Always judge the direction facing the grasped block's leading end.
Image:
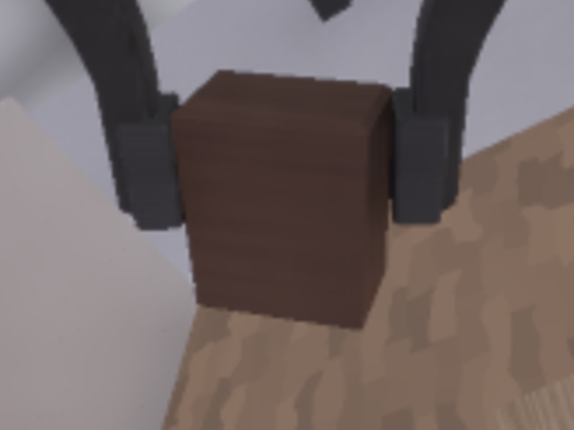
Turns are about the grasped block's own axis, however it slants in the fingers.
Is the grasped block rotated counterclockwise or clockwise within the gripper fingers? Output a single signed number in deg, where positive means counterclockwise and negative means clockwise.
16
